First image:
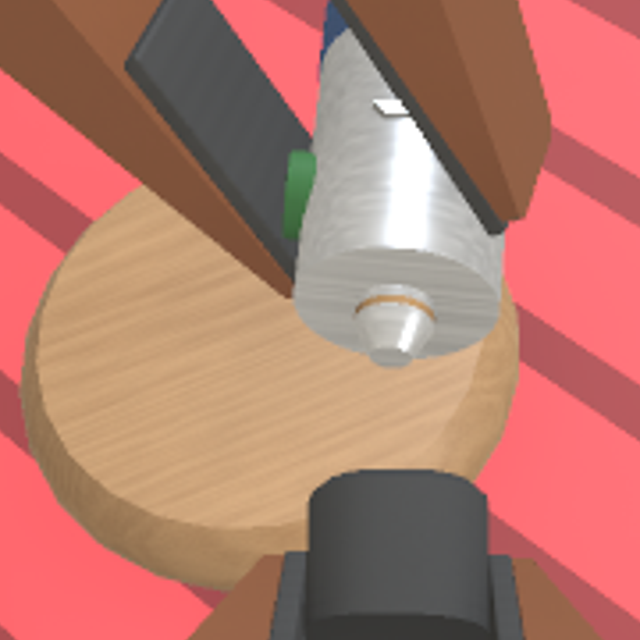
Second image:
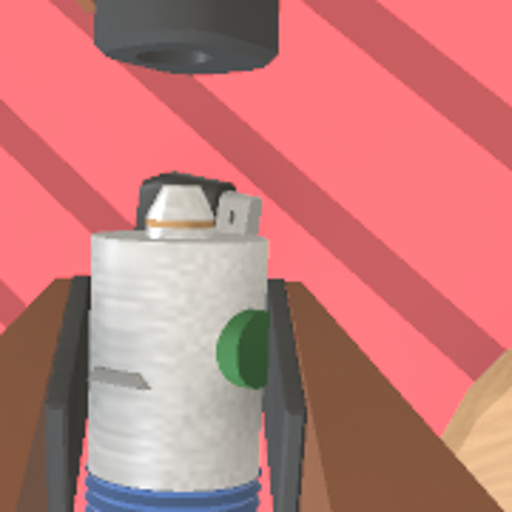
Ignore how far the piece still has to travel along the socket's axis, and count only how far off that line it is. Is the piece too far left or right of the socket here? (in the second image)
right
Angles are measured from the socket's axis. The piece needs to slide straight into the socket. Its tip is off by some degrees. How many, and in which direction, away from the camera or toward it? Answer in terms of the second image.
6 degrees, toward the camera.
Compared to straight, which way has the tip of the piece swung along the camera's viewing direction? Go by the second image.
Toward the camera
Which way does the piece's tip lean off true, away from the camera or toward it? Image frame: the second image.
Toward
